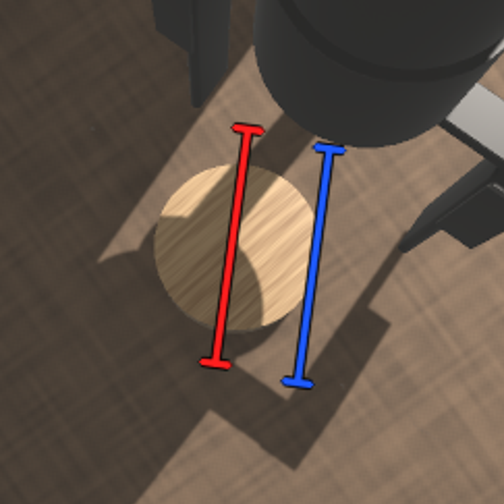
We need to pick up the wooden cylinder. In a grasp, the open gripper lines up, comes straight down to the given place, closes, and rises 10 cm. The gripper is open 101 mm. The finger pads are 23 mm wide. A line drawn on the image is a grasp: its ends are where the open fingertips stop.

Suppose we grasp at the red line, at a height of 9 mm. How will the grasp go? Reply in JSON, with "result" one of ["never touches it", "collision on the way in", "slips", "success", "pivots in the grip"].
{"result": "success"}
